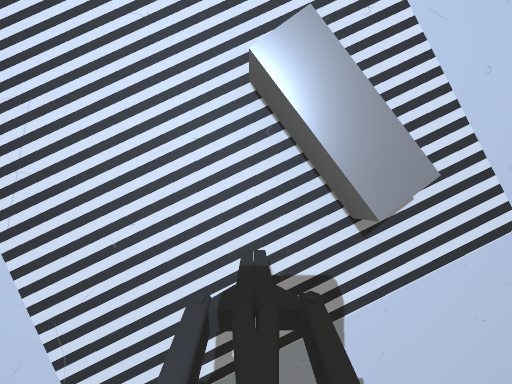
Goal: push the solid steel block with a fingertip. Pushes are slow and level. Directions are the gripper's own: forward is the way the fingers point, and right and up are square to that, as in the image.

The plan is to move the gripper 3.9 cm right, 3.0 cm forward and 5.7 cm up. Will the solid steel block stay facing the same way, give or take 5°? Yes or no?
Yes

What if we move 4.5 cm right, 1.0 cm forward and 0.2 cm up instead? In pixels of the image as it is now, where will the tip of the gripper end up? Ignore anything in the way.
(345, 241)

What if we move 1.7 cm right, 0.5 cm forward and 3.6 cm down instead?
(285, 308)

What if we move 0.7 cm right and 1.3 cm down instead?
(268, 281)

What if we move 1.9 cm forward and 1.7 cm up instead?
(252, 207)

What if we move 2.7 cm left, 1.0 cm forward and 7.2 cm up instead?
(183, 93)

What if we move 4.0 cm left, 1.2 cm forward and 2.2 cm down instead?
(176, 280)

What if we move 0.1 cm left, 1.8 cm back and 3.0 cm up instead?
(250, 222)
